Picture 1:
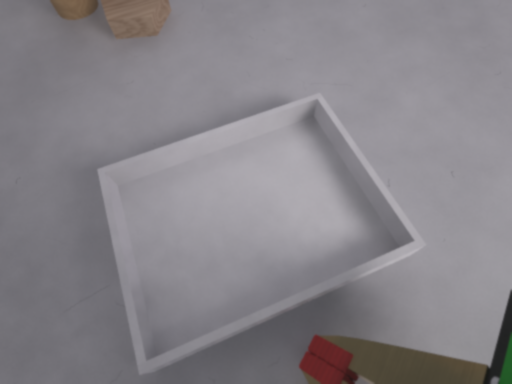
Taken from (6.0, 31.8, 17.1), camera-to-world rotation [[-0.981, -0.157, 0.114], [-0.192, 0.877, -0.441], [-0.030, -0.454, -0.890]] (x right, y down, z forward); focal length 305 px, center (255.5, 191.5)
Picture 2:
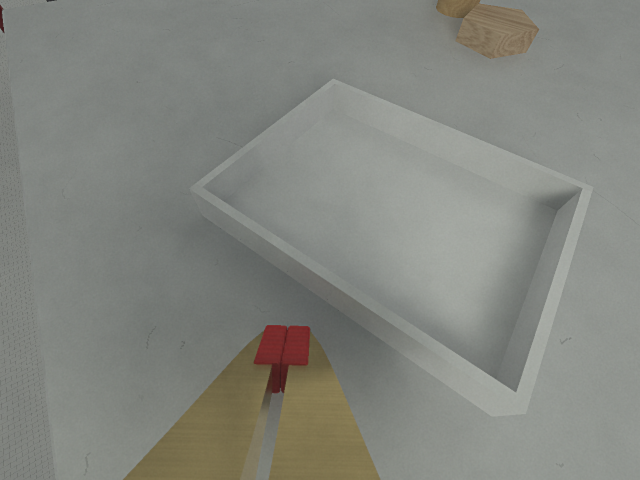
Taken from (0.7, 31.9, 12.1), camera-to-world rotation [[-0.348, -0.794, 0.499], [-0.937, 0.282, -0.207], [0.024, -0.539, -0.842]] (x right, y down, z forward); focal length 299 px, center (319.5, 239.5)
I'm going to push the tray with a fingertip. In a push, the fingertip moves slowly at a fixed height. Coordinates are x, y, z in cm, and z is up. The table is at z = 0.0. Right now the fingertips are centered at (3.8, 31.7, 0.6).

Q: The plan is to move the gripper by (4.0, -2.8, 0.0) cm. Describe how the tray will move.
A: It slides, and turns clockwise by about 10° (seen from above).

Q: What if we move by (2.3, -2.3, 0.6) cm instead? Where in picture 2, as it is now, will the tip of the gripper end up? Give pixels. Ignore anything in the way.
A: (323, 261)
